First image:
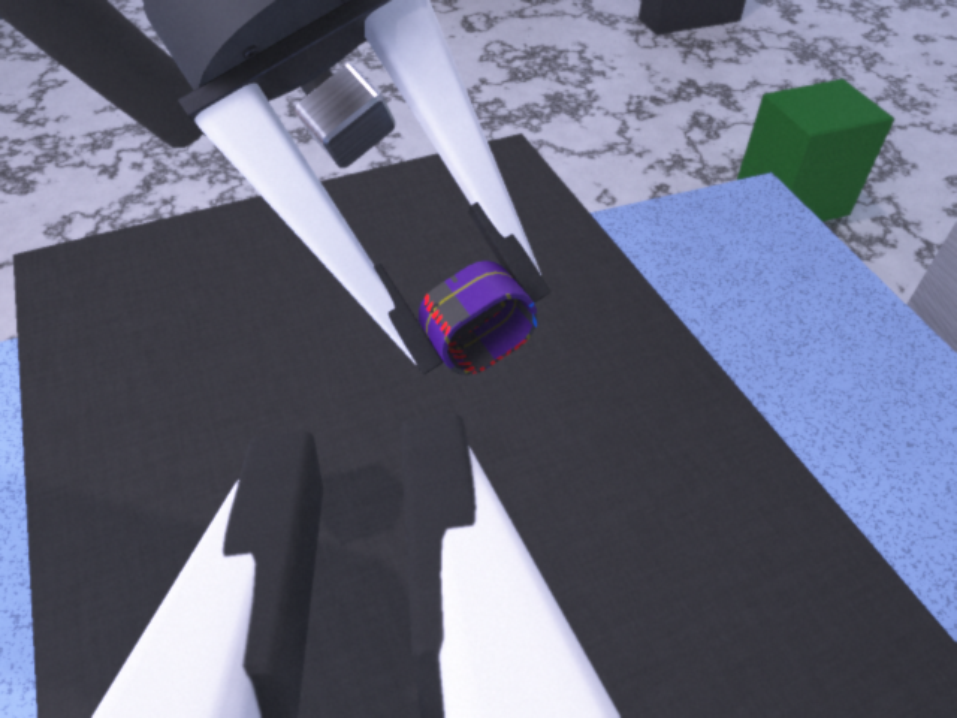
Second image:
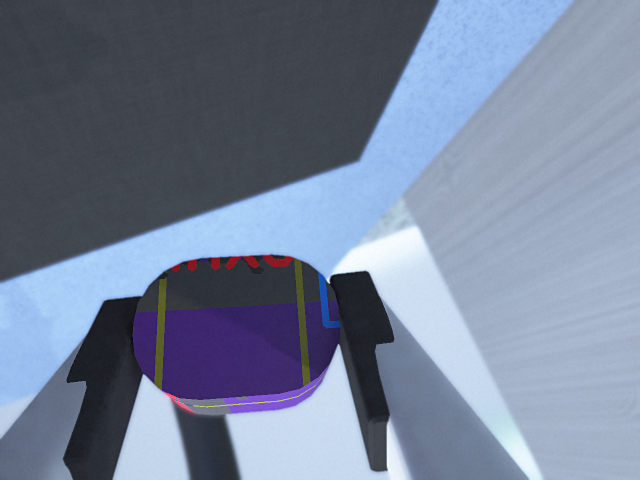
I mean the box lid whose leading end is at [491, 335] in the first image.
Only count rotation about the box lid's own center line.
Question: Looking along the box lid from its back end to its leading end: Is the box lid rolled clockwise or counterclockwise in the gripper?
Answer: clockwise
